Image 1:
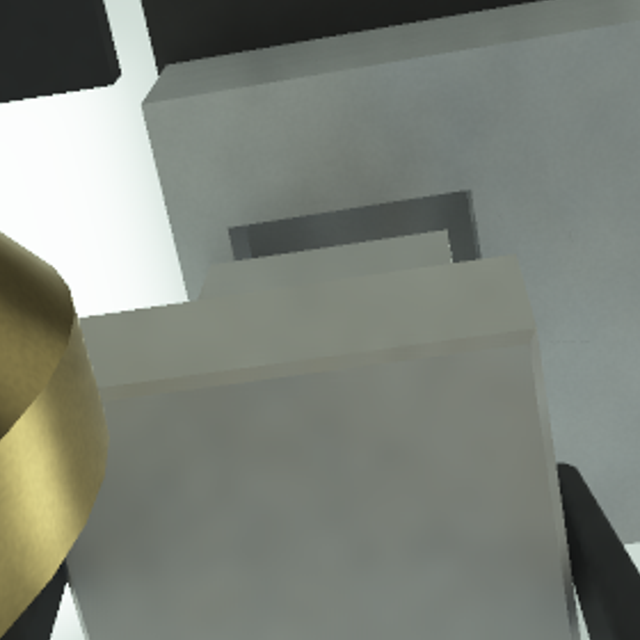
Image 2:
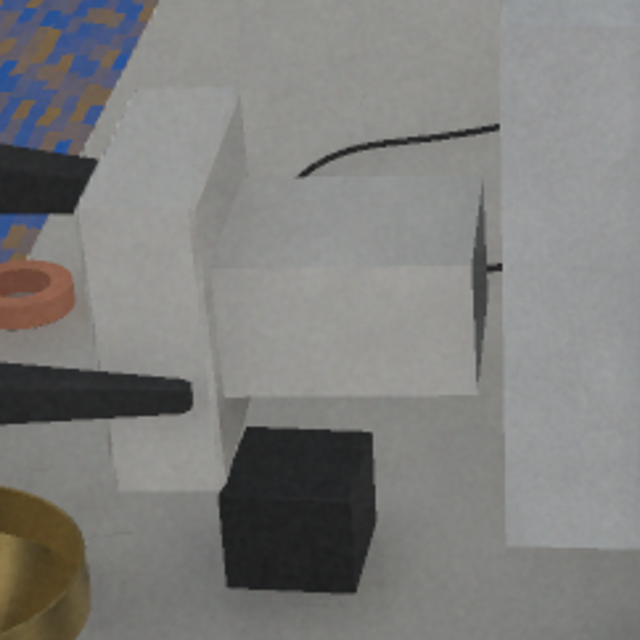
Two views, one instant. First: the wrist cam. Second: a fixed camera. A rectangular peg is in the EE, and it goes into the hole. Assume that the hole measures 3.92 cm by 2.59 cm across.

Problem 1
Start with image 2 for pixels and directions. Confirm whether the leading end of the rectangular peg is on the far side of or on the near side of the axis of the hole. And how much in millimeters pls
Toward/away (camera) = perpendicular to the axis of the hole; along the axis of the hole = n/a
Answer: 4.6 mm to the near side
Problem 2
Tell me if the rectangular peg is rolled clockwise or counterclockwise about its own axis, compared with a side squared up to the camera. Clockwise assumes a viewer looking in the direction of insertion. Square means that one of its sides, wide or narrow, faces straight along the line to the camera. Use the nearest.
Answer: clockwise
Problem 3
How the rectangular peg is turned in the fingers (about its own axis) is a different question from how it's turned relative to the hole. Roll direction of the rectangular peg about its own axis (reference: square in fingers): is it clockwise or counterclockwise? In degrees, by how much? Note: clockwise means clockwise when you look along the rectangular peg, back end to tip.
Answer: 11 degrees counterclockwise
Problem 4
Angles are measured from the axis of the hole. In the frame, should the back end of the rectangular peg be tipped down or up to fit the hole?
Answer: up
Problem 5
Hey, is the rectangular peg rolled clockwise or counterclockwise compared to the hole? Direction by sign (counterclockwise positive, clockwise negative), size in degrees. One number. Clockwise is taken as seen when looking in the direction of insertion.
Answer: 0
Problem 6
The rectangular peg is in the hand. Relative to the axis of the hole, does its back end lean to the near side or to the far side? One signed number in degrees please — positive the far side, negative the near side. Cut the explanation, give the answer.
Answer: -1
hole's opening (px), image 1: [361, 281]
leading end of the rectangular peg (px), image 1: [341, 316]
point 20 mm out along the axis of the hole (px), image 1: [362, 342]
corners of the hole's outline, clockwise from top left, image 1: [227, 227], [471, 189], [492, 334], [259, 368]
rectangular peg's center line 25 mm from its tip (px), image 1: [333, 400]
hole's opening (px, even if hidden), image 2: [515, 287]
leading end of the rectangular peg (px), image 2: [480, 282]
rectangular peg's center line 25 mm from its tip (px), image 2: [336, 283]
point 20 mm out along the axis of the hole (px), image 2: [401, 285]
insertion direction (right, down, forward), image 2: [1.00, 0.03, -0.06]
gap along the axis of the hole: 5.7 mm
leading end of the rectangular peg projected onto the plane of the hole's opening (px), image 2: [513, 283]
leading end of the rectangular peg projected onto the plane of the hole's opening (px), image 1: [341, 300]
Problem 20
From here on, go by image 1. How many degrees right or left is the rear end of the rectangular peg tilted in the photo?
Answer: 2° left.
